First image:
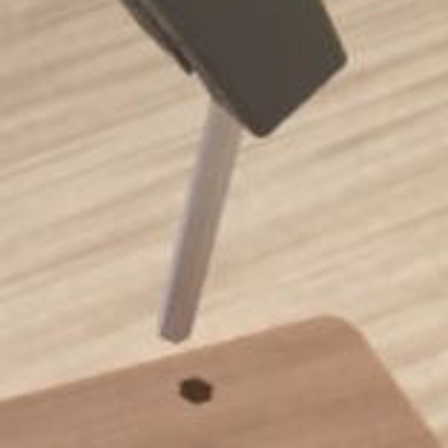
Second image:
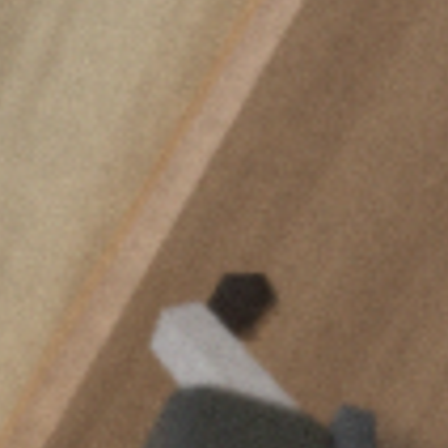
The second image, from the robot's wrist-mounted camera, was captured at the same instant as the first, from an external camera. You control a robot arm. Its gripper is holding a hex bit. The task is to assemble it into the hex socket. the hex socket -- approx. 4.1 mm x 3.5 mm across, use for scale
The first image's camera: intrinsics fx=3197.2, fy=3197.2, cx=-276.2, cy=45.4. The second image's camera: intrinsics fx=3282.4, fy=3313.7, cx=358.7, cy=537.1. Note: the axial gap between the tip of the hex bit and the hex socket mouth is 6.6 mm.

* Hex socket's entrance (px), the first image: (196, 390)
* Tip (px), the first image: (172, 332)
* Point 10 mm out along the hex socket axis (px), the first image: (210, 324)
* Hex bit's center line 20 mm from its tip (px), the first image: (206, 198)
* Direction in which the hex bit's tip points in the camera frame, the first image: [-0.07, 0.72, 0.69]
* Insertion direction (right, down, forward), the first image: [-0.05, 0.75, 0.66]
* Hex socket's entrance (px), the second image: (244, 306)
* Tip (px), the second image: (187, 337)
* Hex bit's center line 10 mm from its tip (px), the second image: (221, 377)
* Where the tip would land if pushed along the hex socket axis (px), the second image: (172, 316)
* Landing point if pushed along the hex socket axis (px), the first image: (163, 375)
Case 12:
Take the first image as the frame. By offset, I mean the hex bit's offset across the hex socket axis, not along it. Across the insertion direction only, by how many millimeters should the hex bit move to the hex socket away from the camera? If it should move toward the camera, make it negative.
-1 mm
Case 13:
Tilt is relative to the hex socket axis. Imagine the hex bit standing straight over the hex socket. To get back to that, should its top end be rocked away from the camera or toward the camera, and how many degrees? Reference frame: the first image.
Away from the camera, 2 degrees.
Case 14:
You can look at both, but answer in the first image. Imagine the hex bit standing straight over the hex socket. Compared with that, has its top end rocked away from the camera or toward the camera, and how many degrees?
Toward the camera, 2 degrees.
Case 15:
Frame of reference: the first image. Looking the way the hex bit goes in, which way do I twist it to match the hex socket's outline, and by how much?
Clockwise, 12°
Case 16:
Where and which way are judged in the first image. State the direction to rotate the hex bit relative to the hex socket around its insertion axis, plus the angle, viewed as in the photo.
clockwise, 12°
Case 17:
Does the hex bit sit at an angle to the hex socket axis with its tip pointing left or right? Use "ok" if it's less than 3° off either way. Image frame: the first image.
ok
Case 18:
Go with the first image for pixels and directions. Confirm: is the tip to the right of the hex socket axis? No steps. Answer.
No
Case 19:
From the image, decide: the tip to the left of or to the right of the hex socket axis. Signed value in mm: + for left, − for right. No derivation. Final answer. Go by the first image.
4
